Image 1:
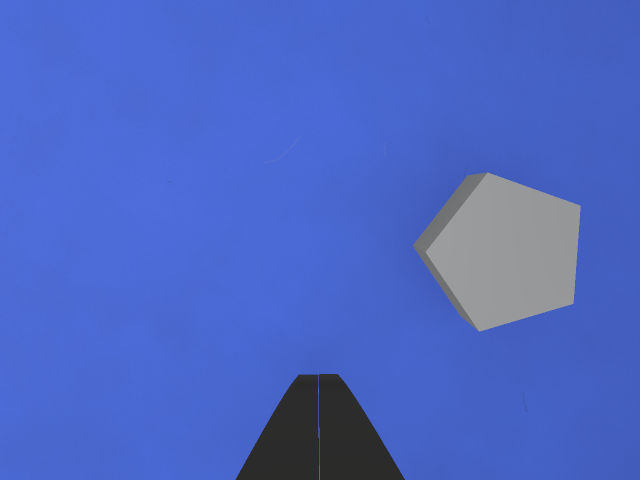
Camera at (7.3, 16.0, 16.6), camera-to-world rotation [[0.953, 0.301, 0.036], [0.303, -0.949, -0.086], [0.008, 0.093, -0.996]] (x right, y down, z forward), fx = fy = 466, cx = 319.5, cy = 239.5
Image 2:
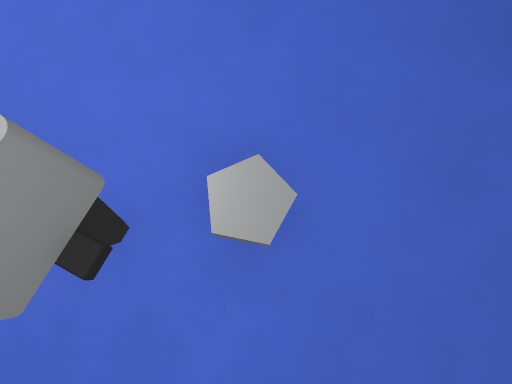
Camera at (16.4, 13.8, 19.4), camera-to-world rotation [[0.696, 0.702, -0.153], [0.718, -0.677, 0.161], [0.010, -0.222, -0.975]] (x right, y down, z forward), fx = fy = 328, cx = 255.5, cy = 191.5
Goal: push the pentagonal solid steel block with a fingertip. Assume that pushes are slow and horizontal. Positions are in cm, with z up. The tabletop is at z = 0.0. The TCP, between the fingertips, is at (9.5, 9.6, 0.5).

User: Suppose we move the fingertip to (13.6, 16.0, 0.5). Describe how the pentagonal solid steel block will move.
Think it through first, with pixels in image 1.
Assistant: The push goes from (318, 385) to (487, 250).
In image 1, it goes mostly right.
The center of mass is at (497, 250). Projected to the push's height, it's at (491, 248).
The push's line passes through the center of mass.
Pushing right, through the center of mass, slides it with almost no turn.
Answer: It slides along with almost no turn.

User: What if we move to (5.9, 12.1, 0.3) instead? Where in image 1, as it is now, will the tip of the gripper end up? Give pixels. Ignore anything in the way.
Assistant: (243, 288)

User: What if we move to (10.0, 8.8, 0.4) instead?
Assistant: (324, 410)

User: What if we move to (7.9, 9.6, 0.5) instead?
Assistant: (277, 372)
